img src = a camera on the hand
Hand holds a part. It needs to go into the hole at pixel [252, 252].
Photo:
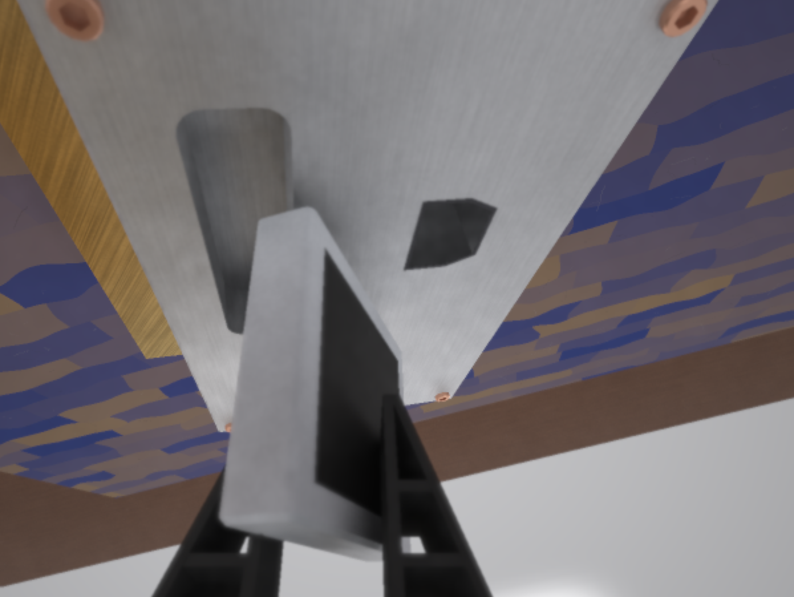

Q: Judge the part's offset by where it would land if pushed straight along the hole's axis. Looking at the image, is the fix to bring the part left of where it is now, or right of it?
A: The fix is to bring it left.
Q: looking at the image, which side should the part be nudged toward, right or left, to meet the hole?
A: left
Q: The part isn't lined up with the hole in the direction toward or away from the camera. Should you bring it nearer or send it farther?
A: Nearer
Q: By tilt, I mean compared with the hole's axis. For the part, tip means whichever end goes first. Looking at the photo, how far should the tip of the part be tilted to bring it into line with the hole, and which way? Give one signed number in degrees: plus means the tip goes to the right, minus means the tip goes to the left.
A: -11°
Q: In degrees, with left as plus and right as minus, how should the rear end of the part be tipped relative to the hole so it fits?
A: -11°
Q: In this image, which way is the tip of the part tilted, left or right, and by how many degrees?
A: Right, 11 degrees
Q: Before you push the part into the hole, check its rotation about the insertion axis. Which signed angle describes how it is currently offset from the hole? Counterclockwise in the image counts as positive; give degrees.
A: +26°
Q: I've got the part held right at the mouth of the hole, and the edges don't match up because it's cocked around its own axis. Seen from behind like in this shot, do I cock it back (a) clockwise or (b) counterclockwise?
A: a
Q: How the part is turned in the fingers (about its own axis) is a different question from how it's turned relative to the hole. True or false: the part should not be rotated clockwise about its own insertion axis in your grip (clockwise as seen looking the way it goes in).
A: False
